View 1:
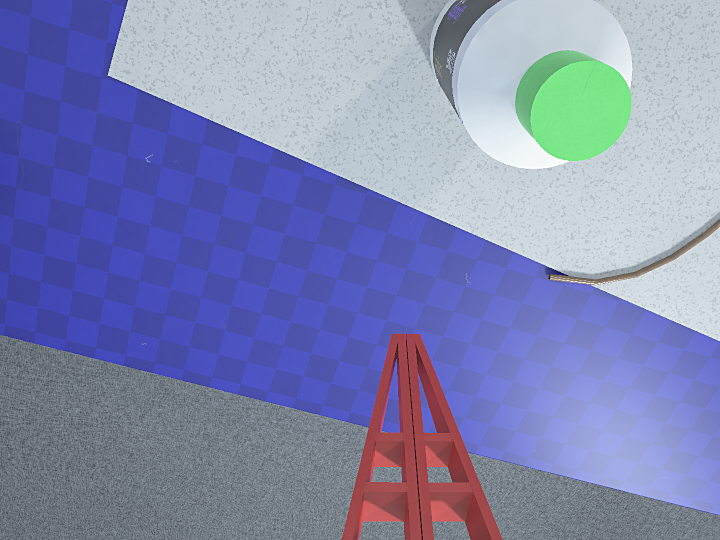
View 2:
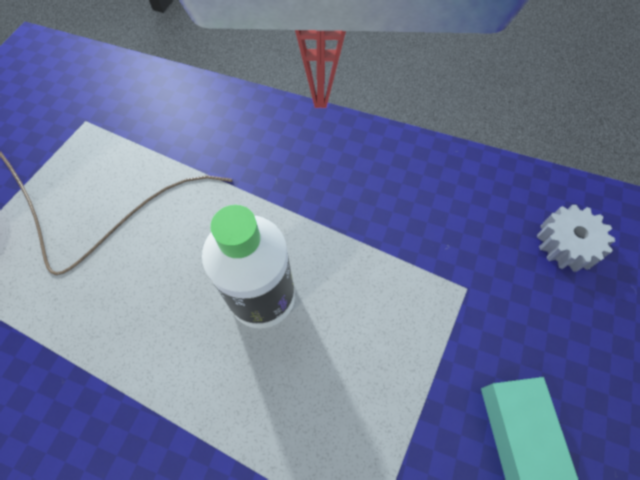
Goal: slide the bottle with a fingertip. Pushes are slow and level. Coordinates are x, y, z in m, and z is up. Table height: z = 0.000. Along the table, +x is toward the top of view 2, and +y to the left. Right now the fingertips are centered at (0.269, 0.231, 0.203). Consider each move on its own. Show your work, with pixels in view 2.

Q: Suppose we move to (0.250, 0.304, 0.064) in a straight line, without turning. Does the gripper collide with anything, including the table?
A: Path of the gripper's tip: (320, 105) to (227, 258)
Height above the table: 0.203 m to 0.064 m
After 0.103 m, a finger hits the bottle at (246, 220).
Answer: Yes

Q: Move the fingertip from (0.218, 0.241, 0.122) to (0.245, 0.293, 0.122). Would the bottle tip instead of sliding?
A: Center of mass: (252, 272)
Path: (306, 267) to (225, 228)
The push is 0.122 m up, and the edge of the base is 0.029 m past the center of mass.
Tipping takes table friction over about 0.2, and most tables have more.
Answer: Yes.

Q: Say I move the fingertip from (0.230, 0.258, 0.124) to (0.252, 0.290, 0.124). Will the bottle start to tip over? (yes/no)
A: Center of mass: (252, 272)
Path: (279, 247) to (230, 216)
The push is 0.124 m up, and the edge of the base is 0.029 m past the center of mass.
Tipping takes table friction over about 0.2, and most tables have more.
Answer: yes

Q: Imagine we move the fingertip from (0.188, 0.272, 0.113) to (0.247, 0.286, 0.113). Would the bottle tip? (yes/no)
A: Center of mass: (252, 272)
Path: (254, 318) to (238, 230)
The push is 0.113 m up, and the edge of the base is 0.029 m past the center of mass.
Tipping takes table friction over about 0.3, and most tables have more.
Answer: yes
